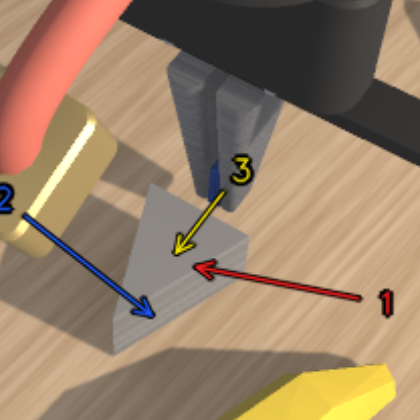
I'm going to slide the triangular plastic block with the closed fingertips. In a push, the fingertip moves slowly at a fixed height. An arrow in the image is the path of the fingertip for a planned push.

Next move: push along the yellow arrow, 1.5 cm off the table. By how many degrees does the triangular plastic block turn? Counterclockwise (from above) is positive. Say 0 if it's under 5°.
0
